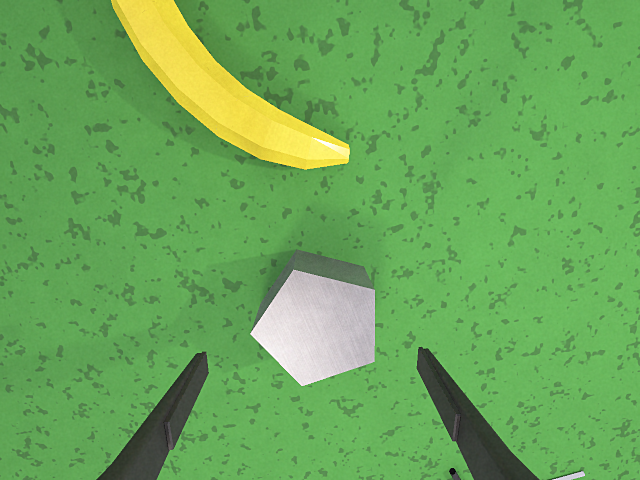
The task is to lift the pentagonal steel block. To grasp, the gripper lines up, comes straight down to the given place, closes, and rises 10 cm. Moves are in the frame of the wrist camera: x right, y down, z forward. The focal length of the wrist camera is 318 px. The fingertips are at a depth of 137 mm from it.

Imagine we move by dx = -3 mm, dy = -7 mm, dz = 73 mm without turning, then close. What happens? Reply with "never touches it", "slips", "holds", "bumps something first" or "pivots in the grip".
holds

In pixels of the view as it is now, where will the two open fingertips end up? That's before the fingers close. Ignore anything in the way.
(241, 307) and (378, 305)

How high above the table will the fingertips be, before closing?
9 mm

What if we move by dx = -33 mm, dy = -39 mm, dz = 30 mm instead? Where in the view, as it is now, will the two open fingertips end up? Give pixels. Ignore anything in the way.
(165, 265) and (337, 263)

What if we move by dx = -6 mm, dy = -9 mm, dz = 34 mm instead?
(220, 319) and (387, 316)

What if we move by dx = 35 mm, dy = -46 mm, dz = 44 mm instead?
(296, 250) and (454, 248)
